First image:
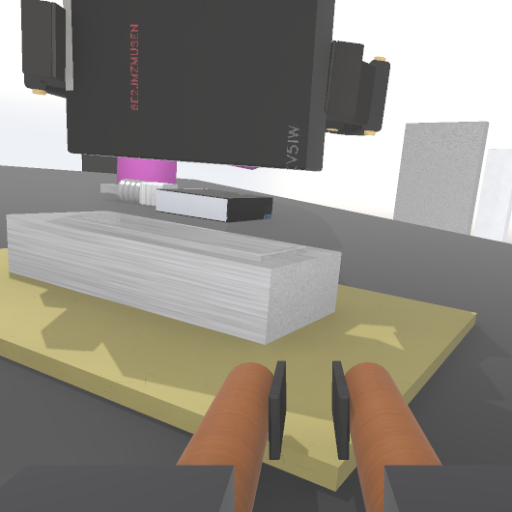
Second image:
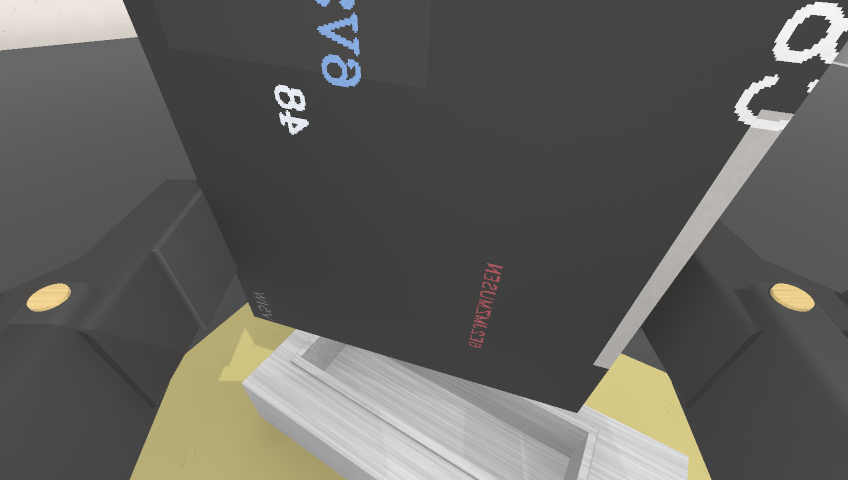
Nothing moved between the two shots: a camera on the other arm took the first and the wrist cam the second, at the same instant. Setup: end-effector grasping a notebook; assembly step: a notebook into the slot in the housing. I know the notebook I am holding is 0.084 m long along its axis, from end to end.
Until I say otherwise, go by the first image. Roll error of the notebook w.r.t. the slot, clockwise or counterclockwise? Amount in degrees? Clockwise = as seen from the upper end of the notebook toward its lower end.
counterclockwise, 13.7°
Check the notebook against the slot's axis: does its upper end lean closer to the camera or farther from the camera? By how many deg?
farther, 1.1°
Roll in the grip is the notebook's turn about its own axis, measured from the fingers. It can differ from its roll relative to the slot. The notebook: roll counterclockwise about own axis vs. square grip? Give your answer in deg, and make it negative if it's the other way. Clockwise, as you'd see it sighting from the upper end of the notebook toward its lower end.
-16.9
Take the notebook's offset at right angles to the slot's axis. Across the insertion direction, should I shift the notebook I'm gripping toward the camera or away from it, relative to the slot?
I should shift it away from the camera.
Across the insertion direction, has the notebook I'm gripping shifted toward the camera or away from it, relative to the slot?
It has shifted toward the camera.
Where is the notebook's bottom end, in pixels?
[195, 162]
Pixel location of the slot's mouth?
[178, 230]
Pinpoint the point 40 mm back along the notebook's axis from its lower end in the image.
[198, 37]
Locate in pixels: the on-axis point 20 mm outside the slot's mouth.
[180, 175]
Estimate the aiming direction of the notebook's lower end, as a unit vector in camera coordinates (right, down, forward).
[-0.07, 0.97, 0.22]
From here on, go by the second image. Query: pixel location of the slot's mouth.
[434, 392]
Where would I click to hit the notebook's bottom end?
[415, 326]
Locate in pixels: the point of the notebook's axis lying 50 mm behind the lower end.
[424, 166]
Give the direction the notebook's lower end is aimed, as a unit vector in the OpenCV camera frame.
[-0.04, 0.74, 0.67]
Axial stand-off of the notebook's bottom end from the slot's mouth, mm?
25.0 mm
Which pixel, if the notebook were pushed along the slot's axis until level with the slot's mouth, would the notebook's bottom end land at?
[414, 374]
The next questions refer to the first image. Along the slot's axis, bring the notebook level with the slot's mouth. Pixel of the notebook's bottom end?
[192, 234]
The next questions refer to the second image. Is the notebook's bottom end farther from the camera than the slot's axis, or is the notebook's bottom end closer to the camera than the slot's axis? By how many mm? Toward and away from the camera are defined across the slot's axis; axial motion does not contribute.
farther, 5.4 mm
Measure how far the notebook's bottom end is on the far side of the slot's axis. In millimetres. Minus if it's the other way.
5.4
